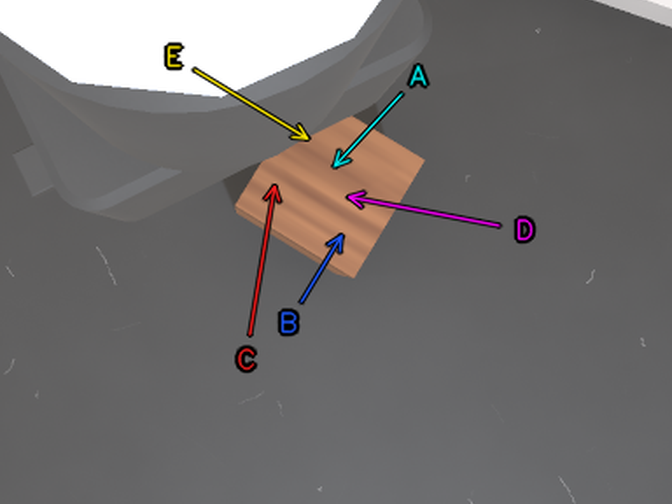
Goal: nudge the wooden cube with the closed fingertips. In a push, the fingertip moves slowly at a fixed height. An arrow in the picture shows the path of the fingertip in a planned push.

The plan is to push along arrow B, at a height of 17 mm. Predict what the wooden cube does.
It slides, and turns counterclockwise by about 20° (seen from above).

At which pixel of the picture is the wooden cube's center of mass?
(322, 188)

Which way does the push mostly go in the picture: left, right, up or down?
up

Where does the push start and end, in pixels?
From (301, 302) to (341, 236)
